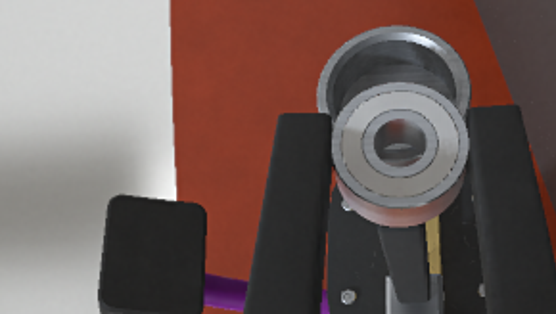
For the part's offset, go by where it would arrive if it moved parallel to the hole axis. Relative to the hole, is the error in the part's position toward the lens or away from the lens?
Toward the lens
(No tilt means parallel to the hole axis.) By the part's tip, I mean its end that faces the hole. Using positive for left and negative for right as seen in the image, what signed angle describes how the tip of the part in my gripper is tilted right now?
3°
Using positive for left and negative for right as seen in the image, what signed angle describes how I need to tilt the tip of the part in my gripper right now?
-3°
